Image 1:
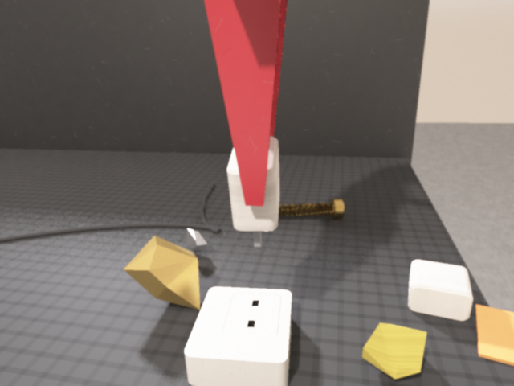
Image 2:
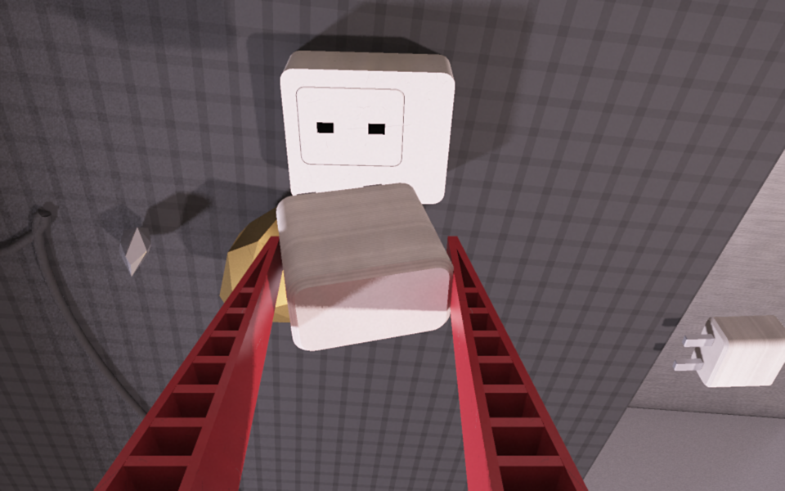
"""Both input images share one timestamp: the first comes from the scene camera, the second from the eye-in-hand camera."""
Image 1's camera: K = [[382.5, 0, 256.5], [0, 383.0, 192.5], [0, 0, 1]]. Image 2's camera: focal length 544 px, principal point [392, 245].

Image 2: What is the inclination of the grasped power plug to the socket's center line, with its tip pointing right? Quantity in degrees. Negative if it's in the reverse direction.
-13
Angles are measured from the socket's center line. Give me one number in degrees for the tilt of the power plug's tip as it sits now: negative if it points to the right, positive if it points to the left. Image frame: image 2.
+13°
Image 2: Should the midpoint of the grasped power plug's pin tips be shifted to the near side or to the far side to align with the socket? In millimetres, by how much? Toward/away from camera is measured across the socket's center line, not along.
6 mm to the far side
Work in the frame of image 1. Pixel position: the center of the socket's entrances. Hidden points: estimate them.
[253, 313]
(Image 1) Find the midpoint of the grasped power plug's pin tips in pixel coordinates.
[259, 232]
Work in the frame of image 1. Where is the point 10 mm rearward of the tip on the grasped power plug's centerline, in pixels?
[258, 219]
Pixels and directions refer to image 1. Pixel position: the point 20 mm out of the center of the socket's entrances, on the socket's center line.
[252, 288]
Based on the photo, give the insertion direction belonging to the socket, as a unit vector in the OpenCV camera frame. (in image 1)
[0.03, 0.93, 0.35]
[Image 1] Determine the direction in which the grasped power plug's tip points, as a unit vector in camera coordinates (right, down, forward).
[0.06, 0.83, 0.56]
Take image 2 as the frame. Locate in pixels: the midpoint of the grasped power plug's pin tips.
[339, 193]
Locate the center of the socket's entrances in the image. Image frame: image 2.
[350, 128]
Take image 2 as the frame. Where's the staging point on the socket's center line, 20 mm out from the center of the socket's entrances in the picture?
[347, 150]
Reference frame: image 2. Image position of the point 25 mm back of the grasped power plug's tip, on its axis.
[352, 236]
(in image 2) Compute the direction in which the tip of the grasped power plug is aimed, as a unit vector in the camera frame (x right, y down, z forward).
[-0.23, -0.59, 0.77]
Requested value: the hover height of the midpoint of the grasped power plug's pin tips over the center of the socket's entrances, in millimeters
62
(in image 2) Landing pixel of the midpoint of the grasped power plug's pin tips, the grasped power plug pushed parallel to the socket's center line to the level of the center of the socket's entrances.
[351, 115]
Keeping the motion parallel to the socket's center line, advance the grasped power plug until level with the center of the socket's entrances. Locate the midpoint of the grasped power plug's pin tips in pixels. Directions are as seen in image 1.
[262, 313]
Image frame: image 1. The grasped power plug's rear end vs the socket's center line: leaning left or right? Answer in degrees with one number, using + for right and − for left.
-2
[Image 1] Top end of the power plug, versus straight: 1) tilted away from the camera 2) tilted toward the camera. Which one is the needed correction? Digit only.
1
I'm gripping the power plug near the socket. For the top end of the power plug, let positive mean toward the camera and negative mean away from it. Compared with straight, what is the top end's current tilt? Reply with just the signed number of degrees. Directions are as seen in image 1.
13
